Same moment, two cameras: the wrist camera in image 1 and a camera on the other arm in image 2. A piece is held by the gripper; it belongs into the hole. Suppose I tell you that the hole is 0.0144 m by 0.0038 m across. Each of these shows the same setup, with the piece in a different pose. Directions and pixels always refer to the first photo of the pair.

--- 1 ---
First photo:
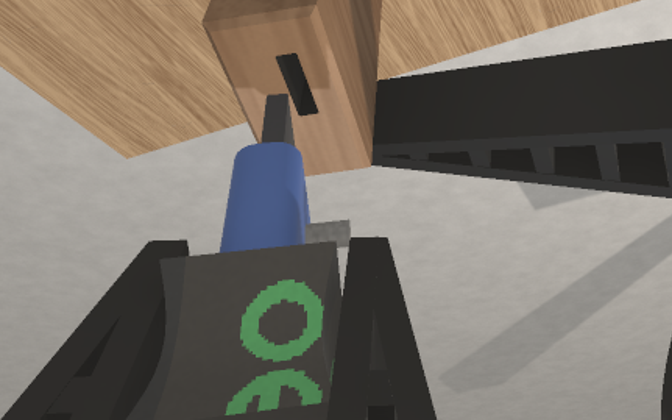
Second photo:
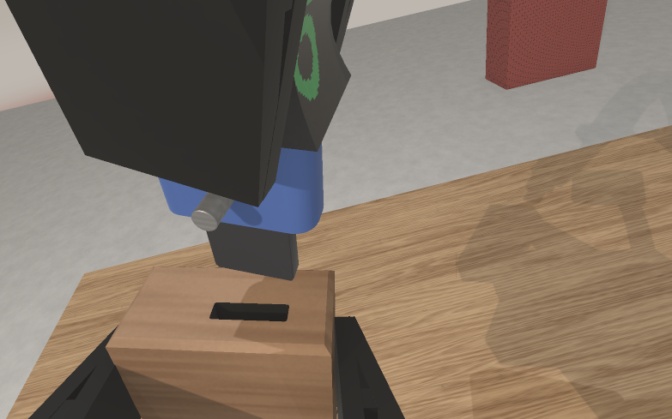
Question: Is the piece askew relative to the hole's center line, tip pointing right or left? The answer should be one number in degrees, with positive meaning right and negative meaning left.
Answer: -5
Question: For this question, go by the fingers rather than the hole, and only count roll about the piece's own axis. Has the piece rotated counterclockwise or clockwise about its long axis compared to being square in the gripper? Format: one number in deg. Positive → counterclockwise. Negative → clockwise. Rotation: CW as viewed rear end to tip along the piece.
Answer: 0
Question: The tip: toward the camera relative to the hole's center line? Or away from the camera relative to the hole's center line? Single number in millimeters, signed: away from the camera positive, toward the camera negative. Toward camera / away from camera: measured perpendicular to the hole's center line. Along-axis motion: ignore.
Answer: -2.6
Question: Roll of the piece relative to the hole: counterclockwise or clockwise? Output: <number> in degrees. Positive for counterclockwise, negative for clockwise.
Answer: -11

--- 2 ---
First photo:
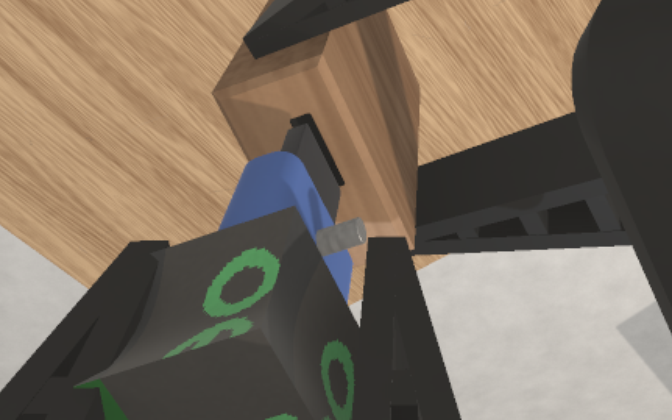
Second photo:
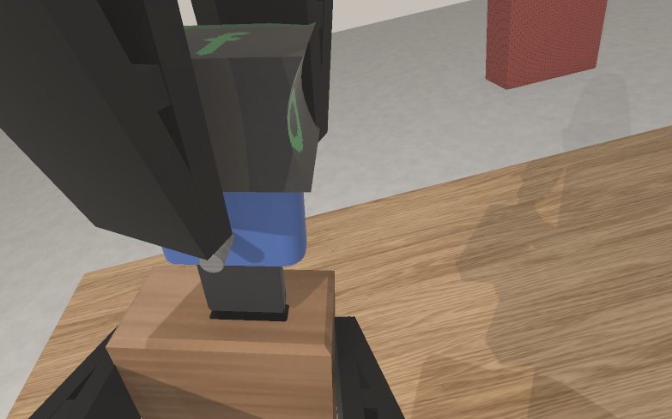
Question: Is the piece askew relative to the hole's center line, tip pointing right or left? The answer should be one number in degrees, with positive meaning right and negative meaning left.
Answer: 0
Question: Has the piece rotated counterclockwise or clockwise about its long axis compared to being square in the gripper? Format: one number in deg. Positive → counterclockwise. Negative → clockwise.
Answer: +21
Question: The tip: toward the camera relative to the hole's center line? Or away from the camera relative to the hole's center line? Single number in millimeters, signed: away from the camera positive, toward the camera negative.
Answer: +0.2
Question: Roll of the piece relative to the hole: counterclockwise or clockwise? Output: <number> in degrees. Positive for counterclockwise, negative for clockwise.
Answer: 0

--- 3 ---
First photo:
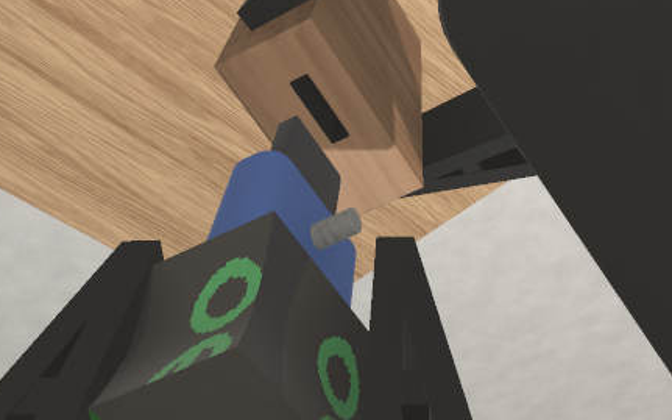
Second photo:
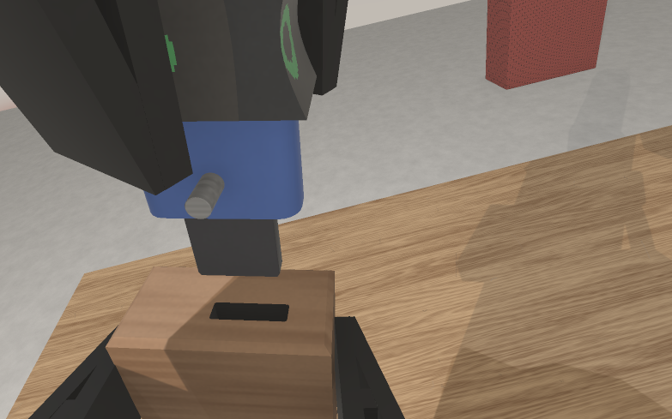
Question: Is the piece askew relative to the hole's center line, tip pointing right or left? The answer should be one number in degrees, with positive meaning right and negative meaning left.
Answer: 0
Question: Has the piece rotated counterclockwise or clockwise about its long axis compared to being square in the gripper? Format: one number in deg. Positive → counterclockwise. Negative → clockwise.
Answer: +28
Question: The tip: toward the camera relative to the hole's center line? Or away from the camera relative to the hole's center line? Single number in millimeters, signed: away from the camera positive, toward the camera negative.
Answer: +0.1
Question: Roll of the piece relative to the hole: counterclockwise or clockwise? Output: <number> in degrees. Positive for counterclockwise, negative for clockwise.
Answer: 0

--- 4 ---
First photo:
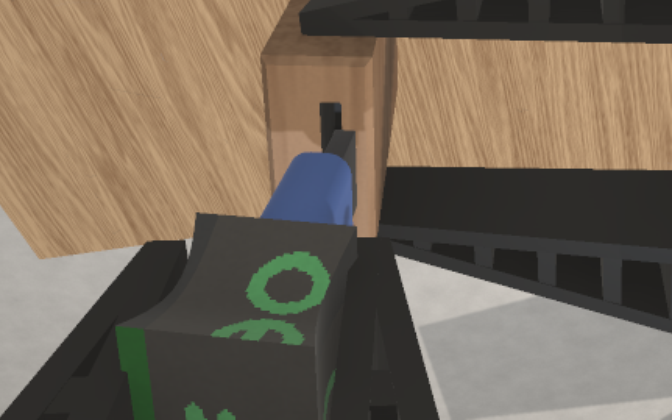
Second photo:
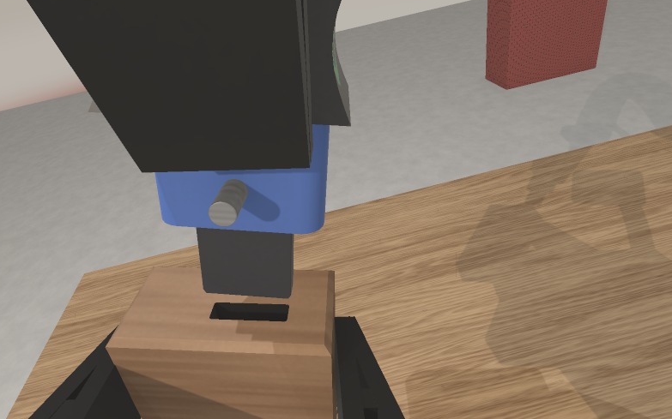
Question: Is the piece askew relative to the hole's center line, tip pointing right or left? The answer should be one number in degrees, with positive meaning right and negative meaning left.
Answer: +6
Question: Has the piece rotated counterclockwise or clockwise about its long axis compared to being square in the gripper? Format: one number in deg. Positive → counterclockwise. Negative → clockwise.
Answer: 0
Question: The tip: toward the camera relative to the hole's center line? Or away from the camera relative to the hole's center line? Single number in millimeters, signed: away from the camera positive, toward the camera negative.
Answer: -3.3
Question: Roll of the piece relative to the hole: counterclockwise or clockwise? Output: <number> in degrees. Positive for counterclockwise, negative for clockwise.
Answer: 0

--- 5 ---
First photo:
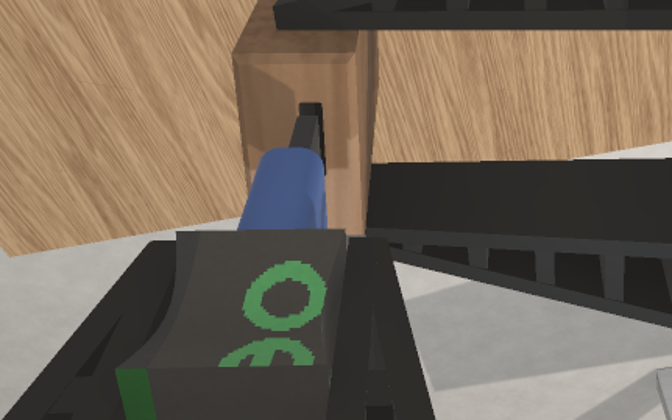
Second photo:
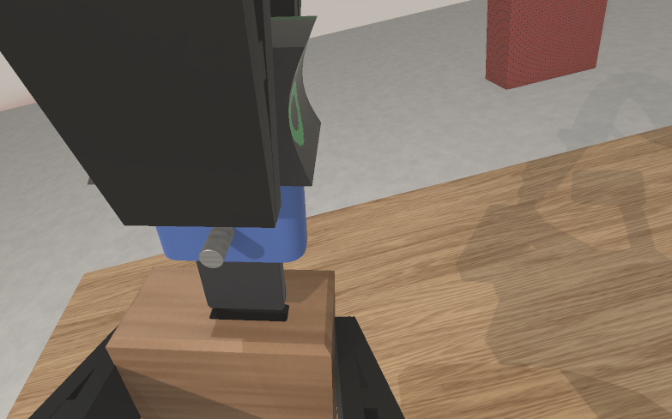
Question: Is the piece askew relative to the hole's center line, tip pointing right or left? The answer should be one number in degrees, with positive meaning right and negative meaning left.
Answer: 0
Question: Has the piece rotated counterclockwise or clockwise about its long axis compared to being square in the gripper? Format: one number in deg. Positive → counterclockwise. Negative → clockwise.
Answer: 0
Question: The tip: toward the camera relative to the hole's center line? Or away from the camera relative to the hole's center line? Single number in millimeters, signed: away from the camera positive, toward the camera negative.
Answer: 0.0
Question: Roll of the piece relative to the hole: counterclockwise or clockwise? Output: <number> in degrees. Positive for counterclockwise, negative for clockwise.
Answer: 0

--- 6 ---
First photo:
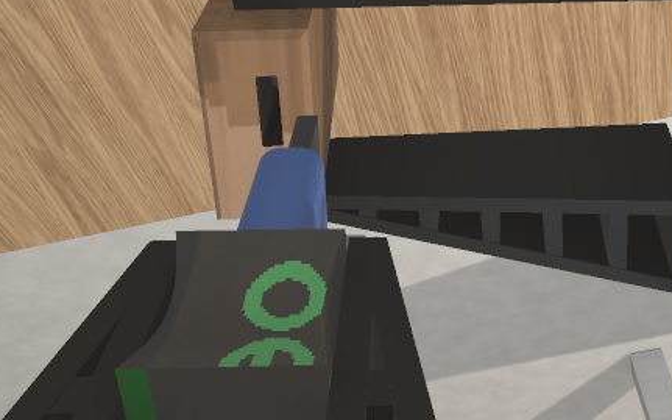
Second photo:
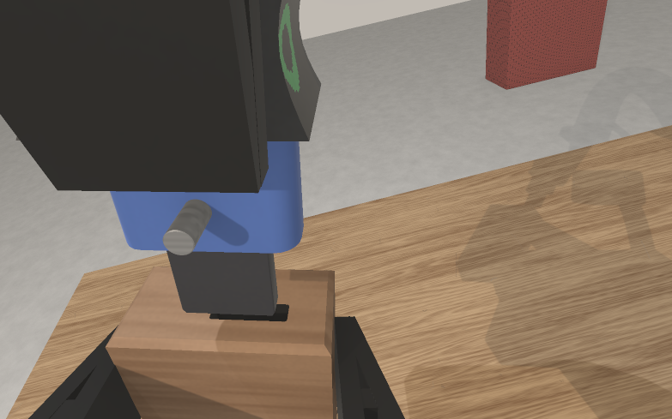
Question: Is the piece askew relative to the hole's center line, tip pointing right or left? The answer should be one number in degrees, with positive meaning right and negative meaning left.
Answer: +2
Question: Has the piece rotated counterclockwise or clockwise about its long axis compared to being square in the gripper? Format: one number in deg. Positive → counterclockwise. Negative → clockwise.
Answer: 0
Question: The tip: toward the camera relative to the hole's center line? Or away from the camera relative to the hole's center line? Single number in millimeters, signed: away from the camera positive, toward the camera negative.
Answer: -2.5
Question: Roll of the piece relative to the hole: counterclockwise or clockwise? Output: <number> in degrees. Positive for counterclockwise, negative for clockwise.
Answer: 0
